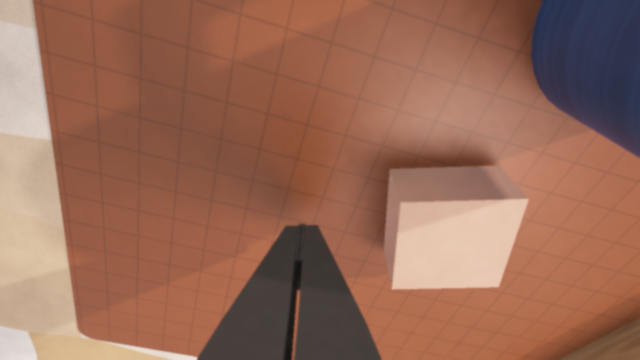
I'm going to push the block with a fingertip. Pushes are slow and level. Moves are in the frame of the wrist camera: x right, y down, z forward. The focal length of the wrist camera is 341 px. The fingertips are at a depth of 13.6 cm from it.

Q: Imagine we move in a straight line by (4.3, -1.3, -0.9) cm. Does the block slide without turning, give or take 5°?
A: No.

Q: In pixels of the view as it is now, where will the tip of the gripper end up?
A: (417, 206)

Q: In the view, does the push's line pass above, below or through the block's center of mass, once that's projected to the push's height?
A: Above it

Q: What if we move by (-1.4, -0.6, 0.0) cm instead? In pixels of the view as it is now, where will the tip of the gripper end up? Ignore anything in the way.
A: (268, 222)

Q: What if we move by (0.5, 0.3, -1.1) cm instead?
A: (316, 251)
